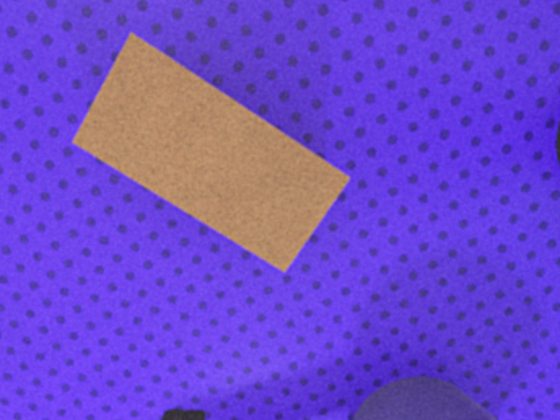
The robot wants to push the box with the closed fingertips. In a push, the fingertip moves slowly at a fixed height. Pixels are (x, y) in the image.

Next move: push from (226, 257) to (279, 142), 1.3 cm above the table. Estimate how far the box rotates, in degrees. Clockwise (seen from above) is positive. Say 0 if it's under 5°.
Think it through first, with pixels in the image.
In the image, it goes mostly up.
The center of mass is at (214, 157).
The push's line passes right of the center of mass.
Pushing up, right of the center of mass, turns it counterclockwise.
Answer: -44
